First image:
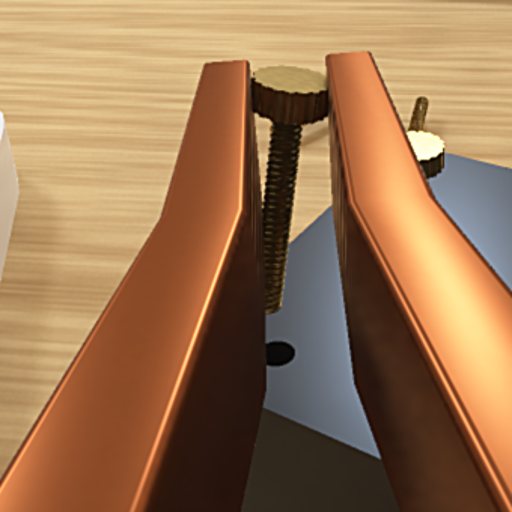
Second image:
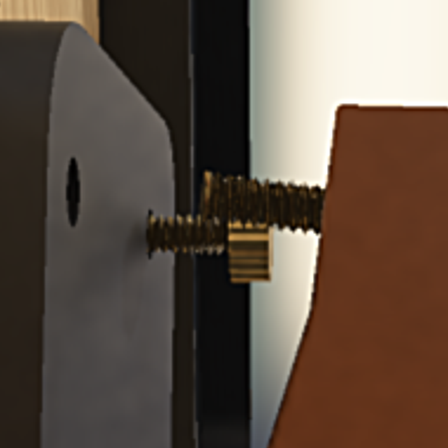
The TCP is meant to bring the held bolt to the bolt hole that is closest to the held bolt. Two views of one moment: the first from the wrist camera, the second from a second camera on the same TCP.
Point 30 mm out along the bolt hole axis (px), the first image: (254, 92)
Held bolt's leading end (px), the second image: (202, 197)
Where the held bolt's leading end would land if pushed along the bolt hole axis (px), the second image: (68, 195)

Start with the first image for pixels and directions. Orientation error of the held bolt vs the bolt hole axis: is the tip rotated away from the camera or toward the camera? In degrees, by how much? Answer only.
Toward, 5 degrees
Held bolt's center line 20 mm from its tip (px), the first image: (287, 118)
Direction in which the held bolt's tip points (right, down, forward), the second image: [-0.96, -0.10, -0.25]
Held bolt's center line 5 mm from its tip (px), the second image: (291, 206)
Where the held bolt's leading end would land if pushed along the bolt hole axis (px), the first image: (271, 362)

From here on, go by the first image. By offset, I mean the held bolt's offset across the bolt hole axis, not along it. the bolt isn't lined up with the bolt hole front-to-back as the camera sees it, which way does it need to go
back, away from the camera

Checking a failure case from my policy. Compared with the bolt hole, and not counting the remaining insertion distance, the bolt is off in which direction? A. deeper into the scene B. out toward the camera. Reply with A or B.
B
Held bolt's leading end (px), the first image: (266, 306)

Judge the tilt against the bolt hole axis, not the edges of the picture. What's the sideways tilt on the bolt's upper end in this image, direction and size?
Right, 10°

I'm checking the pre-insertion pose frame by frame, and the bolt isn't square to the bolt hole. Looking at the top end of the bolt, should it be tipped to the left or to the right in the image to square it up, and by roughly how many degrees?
To the left, about 10°
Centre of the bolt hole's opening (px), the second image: (73, 192)
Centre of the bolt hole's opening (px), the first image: (276, 353)
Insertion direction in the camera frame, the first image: [0.06, 0.86, 0.50]

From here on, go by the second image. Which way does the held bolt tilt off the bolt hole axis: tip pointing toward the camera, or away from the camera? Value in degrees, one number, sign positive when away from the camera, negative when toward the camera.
-10
